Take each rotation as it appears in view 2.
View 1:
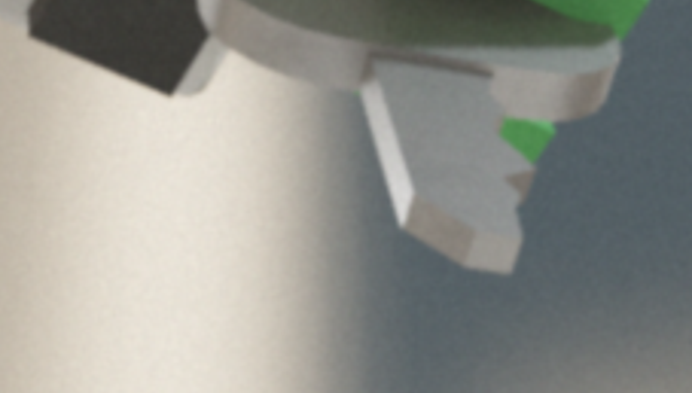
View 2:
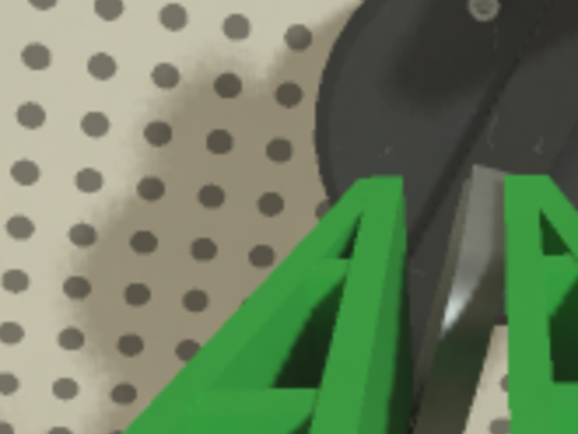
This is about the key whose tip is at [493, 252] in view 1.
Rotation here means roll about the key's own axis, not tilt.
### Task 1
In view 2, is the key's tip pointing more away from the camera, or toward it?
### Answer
away
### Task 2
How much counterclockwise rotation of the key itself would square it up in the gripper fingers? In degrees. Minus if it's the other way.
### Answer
15.9
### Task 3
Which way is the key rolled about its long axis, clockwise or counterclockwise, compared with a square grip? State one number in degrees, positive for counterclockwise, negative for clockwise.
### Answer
-15.9
